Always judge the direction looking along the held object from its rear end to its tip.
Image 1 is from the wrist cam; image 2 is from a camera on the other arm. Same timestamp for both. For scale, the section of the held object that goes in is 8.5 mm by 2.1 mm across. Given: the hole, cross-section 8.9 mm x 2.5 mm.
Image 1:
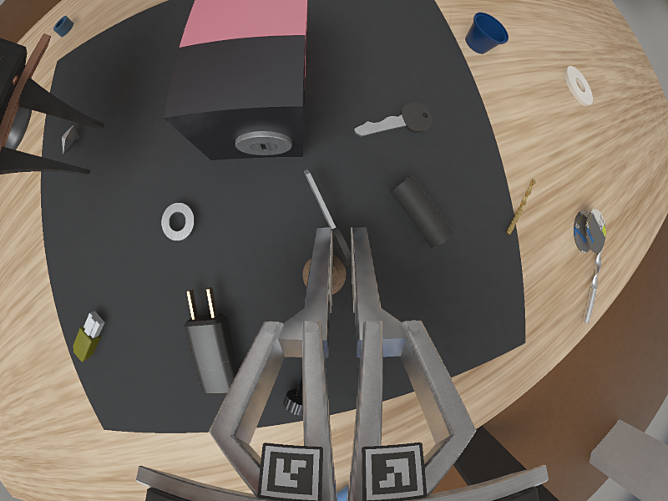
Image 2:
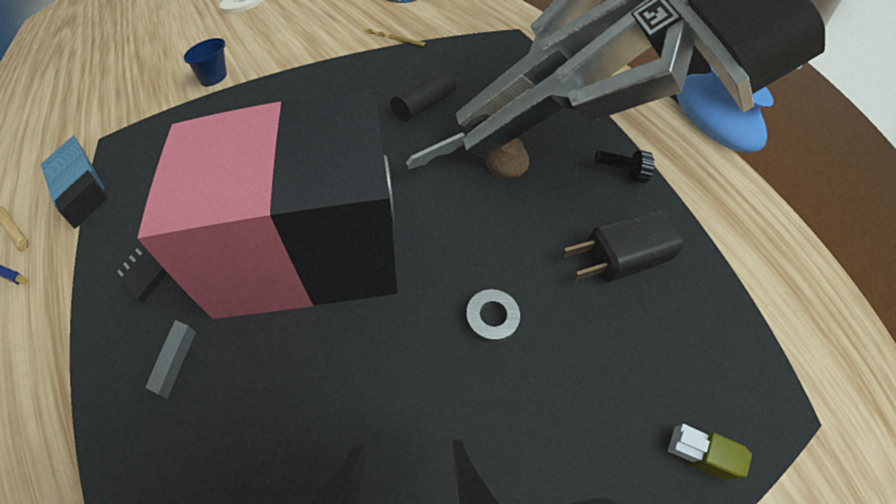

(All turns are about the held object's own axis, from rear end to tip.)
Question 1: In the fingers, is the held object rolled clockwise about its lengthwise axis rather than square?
yes
